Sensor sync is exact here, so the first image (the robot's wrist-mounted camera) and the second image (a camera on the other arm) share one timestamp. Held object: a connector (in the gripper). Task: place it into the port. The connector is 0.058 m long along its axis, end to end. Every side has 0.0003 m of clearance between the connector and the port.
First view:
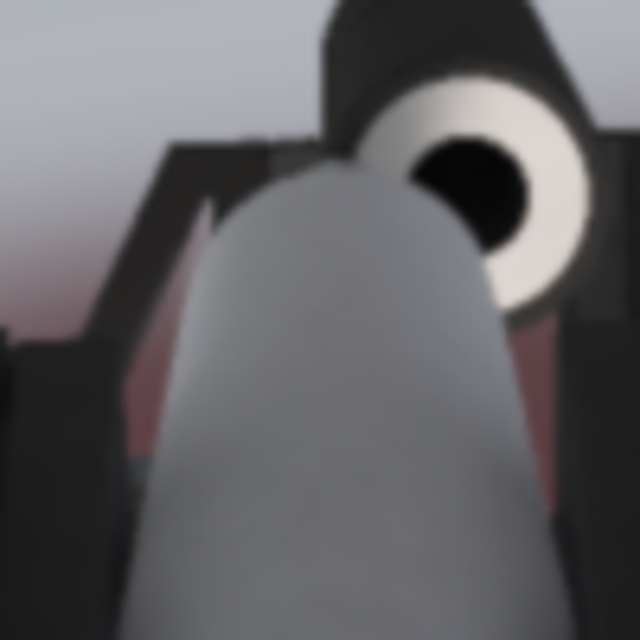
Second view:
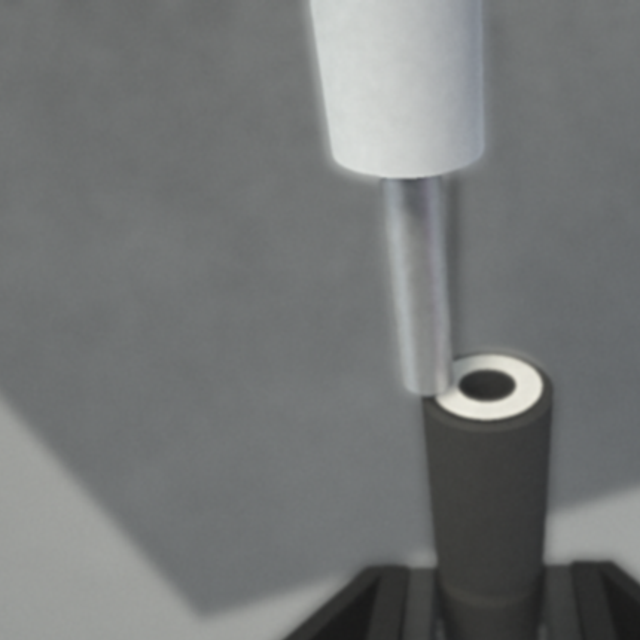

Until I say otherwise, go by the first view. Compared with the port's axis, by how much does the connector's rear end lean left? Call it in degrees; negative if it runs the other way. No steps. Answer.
0

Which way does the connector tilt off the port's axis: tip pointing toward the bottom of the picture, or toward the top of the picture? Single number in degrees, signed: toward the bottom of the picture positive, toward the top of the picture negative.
0

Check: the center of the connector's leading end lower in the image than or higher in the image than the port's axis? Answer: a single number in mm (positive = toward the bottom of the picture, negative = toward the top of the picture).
0.5

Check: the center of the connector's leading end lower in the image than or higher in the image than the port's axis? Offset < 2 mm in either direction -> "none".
none
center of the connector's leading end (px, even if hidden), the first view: (339, 212)
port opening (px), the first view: (467, 197)
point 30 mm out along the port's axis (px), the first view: (517, 402)
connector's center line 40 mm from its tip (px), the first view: (344, 531)
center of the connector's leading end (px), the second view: (428, 386)
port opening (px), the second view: (487, 385)
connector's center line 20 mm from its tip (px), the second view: (406, 115)
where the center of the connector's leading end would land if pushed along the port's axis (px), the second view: (428, 389)
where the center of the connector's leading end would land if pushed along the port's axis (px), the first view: (339, 211)
